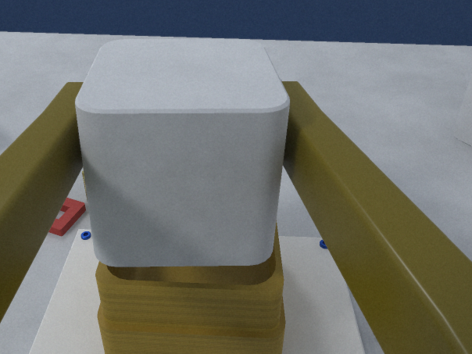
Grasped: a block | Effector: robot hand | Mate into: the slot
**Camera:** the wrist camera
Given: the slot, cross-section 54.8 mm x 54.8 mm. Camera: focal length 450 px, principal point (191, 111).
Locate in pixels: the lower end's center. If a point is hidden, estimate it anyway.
(183, 207)
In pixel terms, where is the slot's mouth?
(193, 218)
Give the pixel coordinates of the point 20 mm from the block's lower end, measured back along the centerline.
(183, 156)
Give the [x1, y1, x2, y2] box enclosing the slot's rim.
[99, 169, 278, 286]
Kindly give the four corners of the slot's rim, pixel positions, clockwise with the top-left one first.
(132, 169), (266, 173), (278, 286), (99, 278)
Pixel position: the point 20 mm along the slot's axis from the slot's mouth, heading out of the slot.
(192, 174)
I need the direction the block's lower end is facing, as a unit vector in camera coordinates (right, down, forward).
[0.00, 0.89, 0.46]
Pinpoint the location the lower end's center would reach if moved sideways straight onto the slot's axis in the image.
(193, 193)
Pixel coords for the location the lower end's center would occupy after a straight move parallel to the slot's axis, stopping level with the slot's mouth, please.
(184, 232)
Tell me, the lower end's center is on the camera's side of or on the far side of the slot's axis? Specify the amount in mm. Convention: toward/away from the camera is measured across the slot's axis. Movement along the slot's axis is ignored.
camera's side, 6.6 mm
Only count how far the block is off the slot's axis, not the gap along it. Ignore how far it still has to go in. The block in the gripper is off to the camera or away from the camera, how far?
To the camera, 6.6 mm.
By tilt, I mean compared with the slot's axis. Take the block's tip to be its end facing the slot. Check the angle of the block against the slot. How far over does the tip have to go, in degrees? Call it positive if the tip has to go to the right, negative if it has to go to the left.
+2°
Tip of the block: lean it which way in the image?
Right
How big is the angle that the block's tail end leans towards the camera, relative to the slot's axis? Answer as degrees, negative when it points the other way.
-3
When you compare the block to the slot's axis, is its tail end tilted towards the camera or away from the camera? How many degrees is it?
away, 3°
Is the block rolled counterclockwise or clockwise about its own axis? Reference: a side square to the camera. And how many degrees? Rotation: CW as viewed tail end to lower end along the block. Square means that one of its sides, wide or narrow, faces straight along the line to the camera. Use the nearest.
0°
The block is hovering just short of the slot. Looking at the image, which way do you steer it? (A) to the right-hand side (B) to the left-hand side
A
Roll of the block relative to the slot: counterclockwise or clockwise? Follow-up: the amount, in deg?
counterclockwise, 5°
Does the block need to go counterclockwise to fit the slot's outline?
No
